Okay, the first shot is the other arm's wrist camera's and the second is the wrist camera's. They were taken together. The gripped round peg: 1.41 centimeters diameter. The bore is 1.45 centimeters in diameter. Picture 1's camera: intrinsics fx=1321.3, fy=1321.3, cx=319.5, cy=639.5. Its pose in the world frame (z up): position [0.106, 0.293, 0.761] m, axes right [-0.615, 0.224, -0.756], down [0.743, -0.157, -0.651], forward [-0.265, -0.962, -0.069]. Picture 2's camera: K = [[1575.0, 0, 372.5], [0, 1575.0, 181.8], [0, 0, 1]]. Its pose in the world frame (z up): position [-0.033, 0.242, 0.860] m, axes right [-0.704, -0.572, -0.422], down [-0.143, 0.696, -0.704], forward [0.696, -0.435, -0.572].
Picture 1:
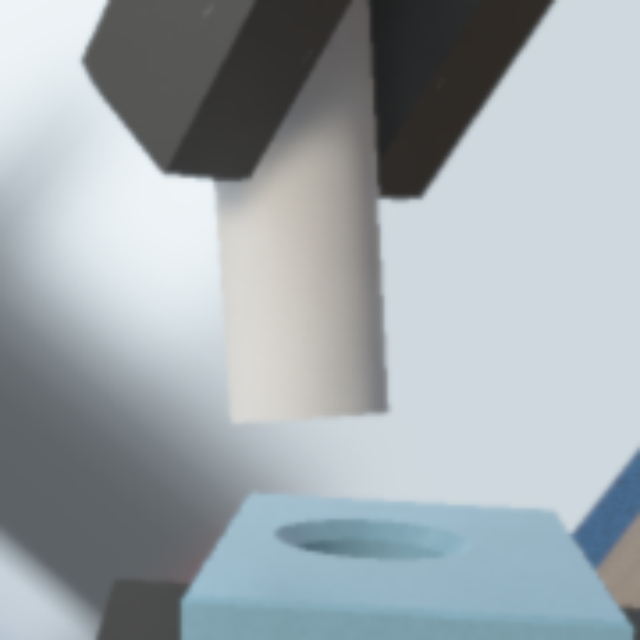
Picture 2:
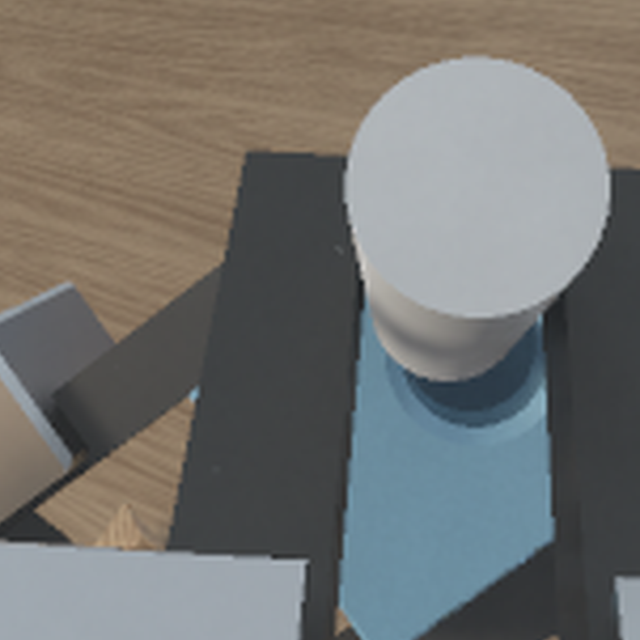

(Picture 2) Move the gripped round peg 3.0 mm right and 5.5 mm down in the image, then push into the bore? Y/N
No. Swing the gripped round peg's rear end 8° down in the image, pivoting on its tip. Then make that move, and guide it straight in.
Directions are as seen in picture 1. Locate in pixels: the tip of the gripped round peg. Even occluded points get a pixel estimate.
(309, 417)
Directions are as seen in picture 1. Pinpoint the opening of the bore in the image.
(372, 538)
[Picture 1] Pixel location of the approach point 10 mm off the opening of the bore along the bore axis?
(378, 427)
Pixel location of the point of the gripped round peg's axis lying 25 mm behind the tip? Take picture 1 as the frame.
(291, 122)
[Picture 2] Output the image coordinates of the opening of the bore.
(475, 355)
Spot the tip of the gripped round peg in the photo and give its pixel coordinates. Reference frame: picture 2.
(447, 304)
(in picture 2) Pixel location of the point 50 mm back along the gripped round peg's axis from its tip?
(468, 220)
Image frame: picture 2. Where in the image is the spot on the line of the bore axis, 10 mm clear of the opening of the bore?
(479, 363)
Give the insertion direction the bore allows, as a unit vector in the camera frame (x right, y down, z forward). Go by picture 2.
[0.03, 0.04, 1.00]
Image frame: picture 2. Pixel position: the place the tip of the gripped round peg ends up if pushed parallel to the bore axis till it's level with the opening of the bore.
(445, 299)
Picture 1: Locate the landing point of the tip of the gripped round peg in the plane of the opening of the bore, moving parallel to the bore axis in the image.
(304, 532)
